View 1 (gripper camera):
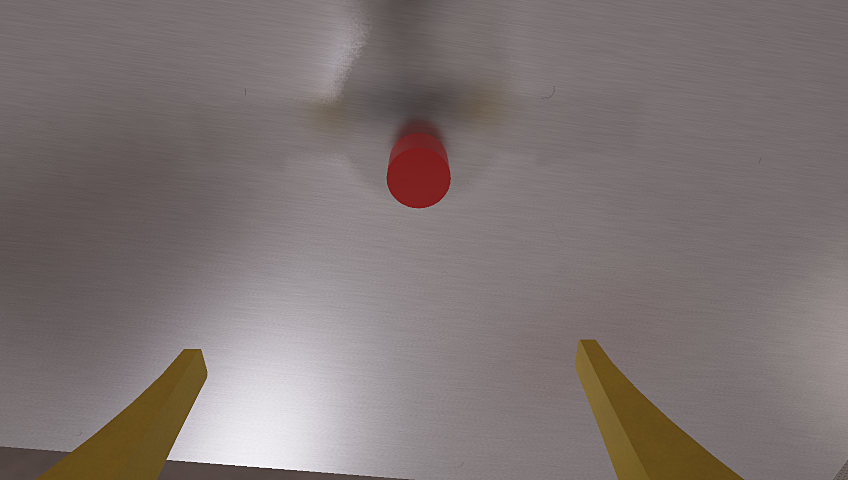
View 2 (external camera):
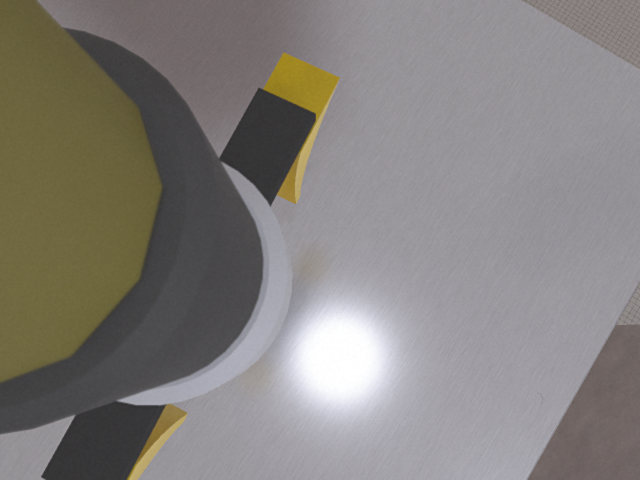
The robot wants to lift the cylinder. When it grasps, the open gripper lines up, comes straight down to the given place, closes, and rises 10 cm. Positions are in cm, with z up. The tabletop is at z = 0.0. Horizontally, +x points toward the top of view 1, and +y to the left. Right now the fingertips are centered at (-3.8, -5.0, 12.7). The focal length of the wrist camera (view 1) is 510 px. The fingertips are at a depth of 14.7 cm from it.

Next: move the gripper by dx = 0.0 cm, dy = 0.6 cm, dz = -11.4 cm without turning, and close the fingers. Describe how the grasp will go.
A finger catches its edge, and pushes it aside.

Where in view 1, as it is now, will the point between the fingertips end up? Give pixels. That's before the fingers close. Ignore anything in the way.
(388, 201)

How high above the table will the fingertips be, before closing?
1.3 cm
